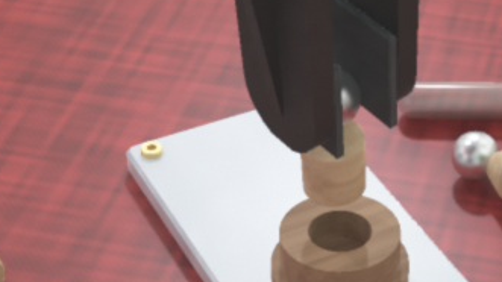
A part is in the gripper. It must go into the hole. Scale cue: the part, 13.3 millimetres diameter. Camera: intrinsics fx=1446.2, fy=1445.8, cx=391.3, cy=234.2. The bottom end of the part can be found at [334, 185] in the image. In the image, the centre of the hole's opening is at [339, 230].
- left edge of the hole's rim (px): [307, 230]
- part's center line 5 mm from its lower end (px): [333, 168]
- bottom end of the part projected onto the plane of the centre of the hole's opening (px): [334, 219]
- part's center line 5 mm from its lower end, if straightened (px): [334, 166]
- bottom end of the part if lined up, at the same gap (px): [339, 197]

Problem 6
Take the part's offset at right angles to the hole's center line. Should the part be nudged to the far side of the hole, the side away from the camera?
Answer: No

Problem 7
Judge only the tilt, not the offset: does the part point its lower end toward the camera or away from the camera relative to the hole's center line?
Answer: away
